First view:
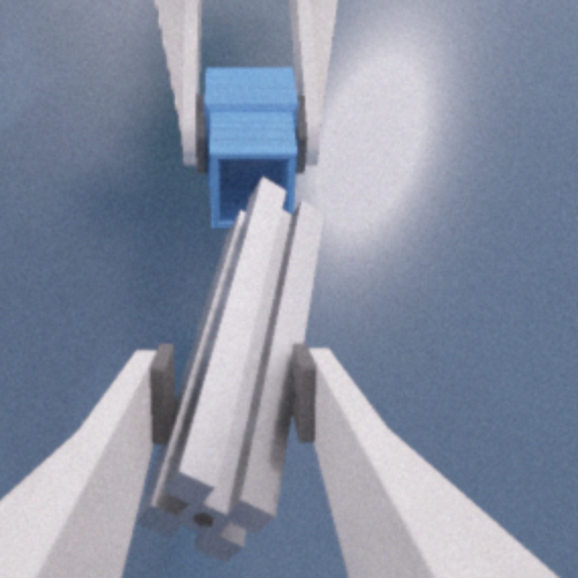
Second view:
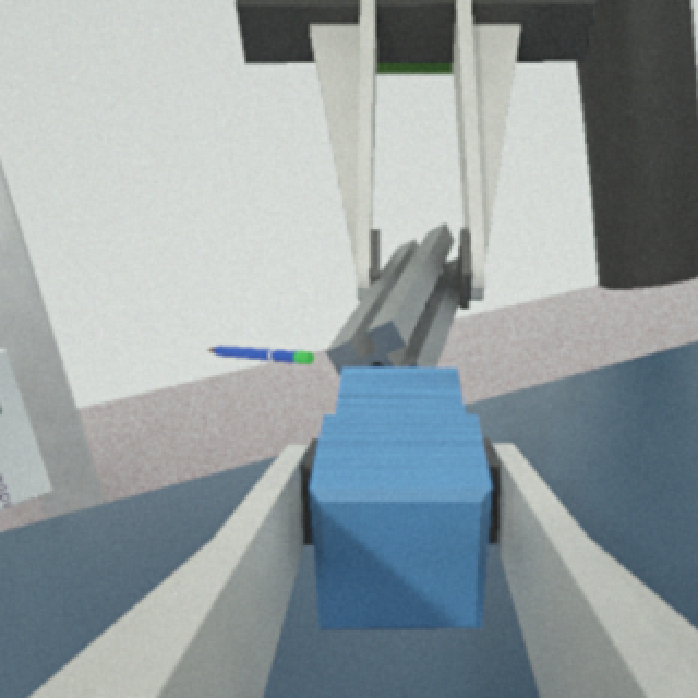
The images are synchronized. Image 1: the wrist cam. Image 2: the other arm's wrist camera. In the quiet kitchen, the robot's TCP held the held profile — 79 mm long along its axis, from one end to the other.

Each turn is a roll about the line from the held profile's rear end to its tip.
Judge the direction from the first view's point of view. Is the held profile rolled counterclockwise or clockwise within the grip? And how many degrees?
29° clockwise
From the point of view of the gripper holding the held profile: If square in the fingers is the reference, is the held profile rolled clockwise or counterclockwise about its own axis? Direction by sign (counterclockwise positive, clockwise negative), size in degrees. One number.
-29
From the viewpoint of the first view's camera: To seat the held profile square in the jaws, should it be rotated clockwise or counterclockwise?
counterclockwise
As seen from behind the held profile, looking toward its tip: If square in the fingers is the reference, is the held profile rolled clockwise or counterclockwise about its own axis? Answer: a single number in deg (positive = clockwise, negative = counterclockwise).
29
